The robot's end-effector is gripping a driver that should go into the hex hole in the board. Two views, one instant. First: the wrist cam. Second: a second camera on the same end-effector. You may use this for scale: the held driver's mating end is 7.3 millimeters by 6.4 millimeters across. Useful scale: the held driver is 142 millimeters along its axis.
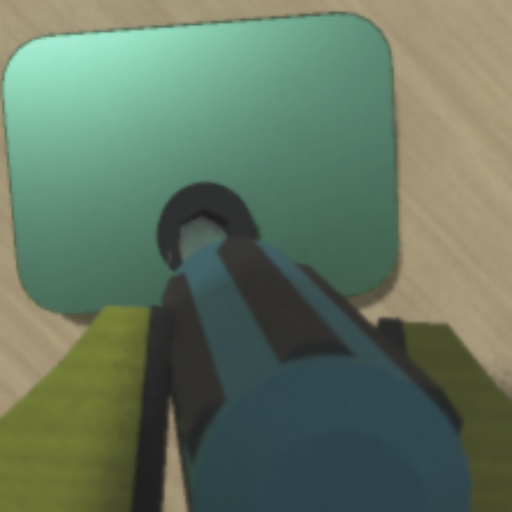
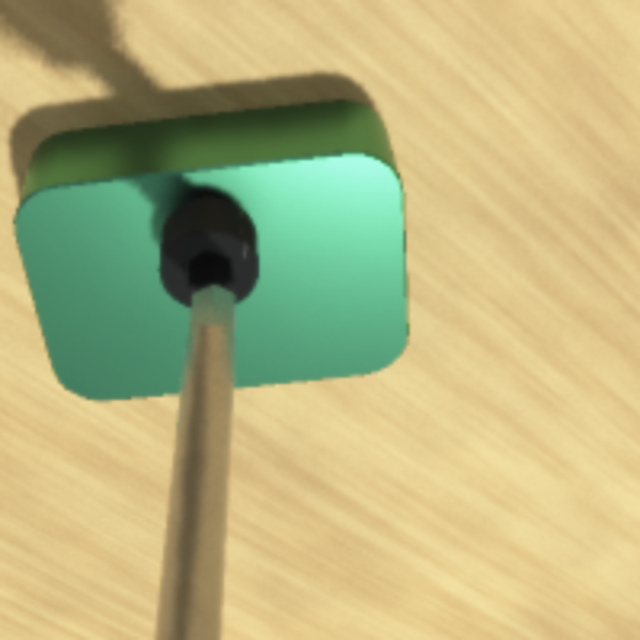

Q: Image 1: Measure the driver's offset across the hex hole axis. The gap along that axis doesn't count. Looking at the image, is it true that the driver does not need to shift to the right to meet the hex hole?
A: No
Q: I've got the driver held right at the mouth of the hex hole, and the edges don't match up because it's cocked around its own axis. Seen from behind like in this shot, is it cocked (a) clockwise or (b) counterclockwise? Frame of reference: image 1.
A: a
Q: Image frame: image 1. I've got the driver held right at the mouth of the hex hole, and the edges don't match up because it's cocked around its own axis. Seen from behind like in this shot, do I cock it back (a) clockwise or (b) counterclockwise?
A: b
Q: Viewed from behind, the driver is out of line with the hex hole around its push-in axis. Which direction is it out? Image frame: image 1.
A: Clockwise
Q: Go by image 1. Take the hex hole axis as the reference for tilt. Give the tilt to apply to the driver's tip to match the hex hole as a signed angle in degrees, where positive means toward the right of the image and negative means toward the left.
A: +3°
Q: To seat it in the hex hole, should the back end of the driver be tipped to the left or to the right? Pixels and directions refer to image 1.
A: left
